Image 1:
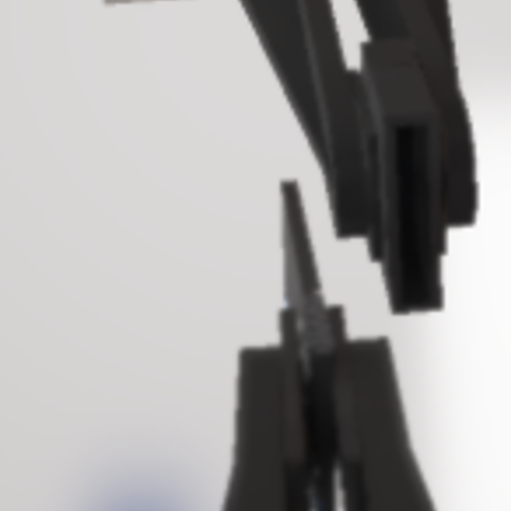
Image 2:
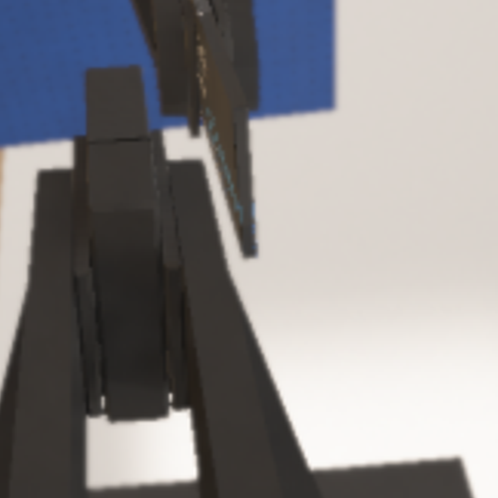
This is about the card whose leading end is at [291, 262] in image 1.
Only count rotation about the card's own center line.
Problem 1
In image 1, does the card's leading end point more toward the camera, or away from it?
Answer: away
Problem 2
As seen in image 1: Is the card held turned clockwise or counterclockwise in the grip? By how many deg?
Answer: clockwise, 3°
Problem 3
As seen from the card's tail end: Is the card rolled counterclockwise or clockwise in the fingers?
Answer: clockwise
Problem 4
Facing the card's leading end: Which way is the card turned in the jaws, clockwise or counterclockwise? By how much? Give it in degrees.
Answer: counterclockwise, 3°
